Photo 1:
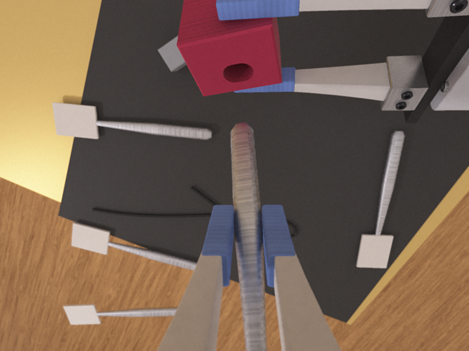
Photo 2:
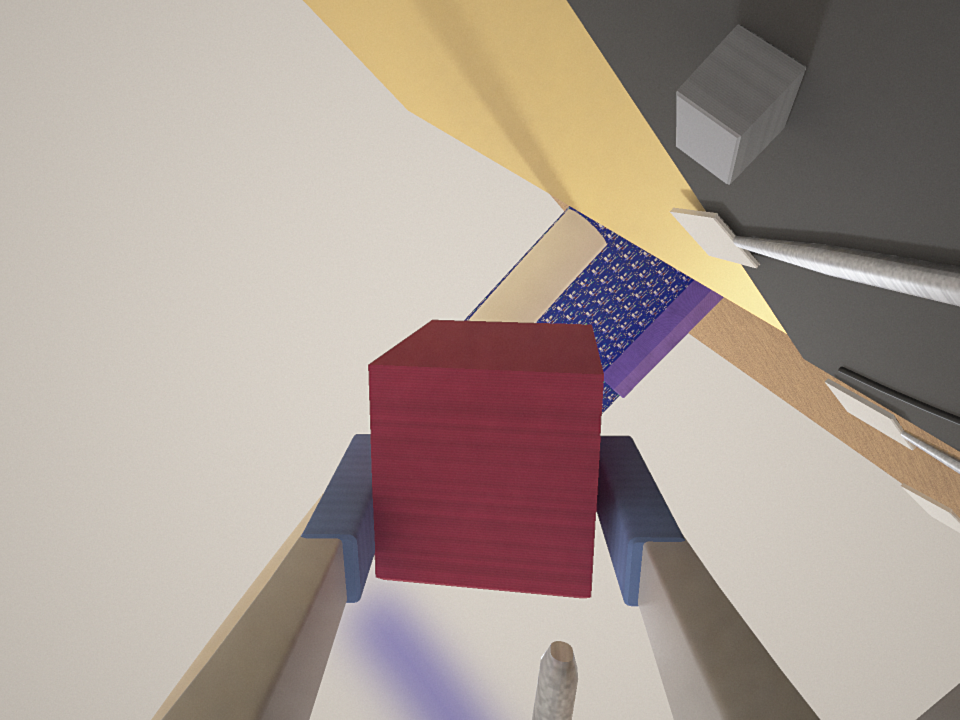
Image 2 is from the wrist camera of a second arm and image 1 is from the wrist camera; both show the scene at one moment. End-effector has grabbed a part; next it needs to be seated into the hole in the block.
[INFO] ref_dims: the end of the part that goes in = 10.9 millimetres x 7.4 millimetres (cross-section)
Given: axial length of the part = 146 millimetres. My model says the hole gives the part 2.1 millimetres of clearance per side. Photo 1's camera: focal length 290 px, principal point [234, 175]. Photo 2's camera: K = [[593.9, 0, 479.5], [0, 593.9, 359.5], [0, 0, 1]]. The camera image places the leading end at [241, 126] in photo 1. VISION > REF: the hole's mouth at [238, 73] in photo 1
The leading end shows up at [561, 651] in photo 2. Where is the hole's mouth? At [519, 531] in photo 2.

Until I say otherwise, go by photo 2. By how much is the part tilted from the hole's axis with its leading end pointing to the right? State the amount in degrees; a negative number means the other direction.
5.8
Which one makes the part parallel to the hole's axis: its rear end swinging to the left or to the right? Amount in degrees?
right, 5.8°
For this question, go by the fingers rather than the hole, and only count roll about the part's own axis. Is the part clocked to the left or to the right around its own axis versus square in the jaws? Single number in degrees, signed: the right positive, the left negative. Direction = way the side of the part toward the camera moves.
-11.2
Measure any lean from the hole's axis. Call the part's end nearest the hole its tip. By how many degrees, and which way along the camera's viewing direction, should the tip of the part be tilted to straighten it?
5.0° toward the camera
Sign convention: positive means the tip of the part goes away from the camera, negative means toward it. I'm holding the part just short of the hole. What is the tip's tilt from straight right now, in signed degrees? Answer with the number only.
5.0
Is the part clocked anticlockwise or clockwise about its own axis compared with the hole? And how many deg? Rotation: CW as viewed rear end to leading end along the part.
clockwise, 1.6°
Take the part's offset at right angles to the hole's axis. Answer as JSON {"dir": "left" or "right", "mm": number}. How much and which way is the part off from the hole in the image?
{"dir": "right", "mm": 9.0}
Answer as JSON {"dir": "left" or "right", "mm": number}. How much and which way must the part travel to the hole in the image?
{"dir": "left", "mm": 9.0}
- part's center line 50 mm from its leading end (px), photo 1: [247, 222]
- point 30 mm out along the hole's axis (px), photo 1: [237, 122]
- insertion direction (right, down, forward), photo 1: [0.02, -0.90, 0.44]
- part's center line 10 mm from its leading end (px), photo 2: [554, 696]
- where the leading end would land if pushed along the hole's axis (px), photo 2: [567, 534]
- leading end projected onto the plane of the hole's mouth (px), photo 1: [242, 86]
